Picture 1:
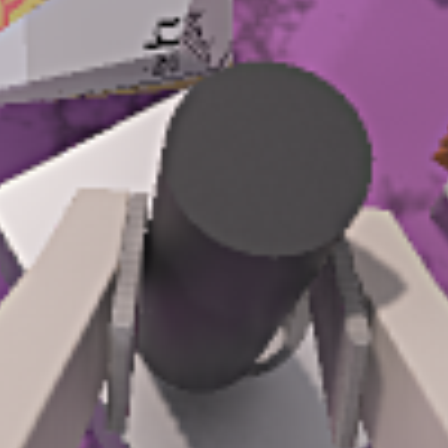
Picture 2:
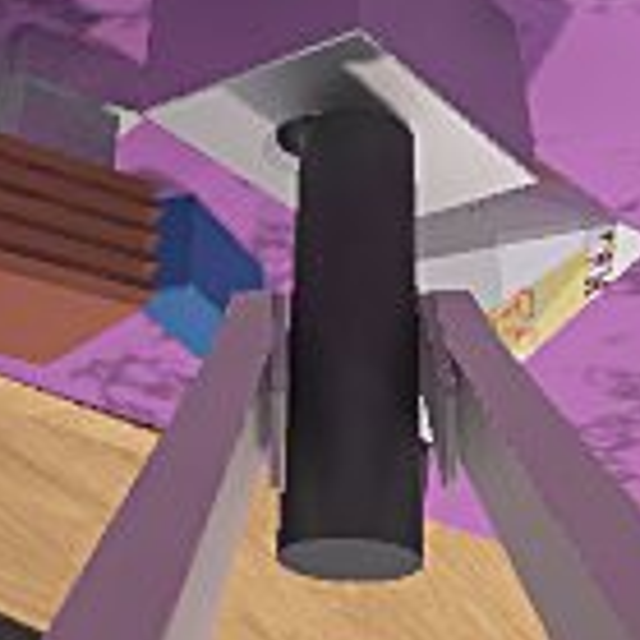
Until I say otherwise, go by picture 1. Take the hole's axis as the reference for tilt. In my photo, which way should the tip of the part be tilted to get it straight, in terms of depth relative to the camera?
Toward the camera
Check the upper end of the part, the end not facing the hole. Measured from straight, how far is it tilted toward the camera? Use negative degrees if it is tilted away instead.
2°
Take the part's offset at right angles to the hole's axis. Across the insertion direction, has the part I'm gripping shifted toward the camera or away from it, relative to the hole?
It has shifted toward the camera.
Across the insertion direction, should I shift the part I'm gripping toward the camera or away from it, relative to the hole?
I should shift it away from the camera.
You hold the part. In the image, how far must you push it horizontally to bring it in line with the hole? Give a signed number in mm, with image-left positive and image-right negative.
-3.1 mm
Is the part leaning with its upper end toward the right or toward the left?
Its upper end is leaning toward the right.
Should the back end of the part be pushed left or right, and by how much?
Left, 3°
